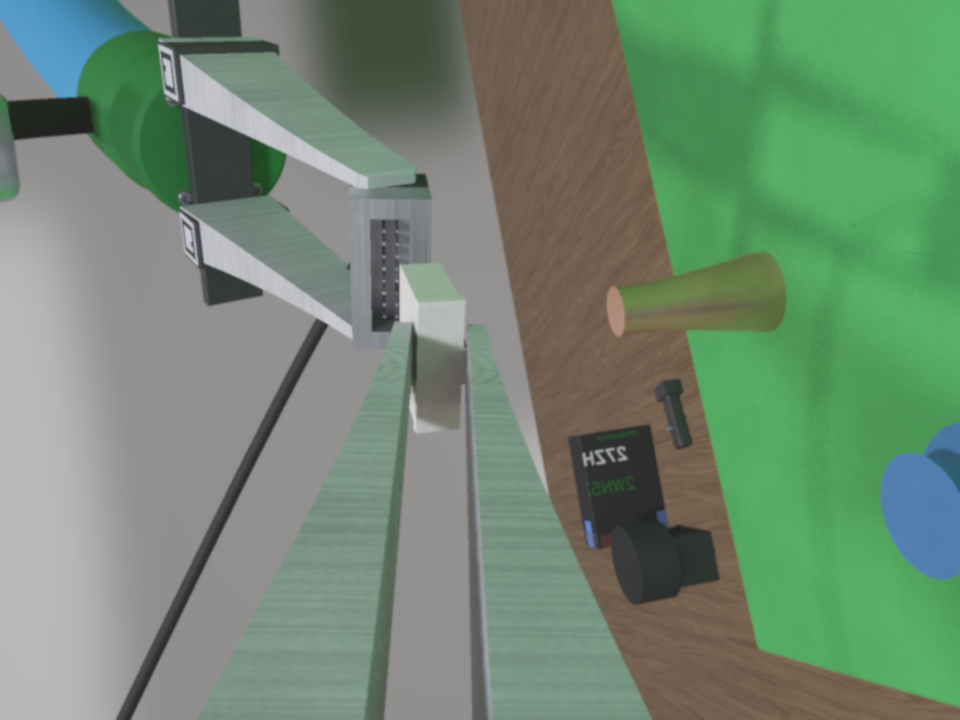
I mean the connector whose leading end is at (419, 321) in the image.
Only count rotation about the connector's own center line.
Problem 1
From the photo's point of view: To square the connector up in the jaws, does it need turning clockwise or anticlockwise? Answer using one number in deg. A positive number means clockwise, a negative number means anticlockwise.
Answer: 0
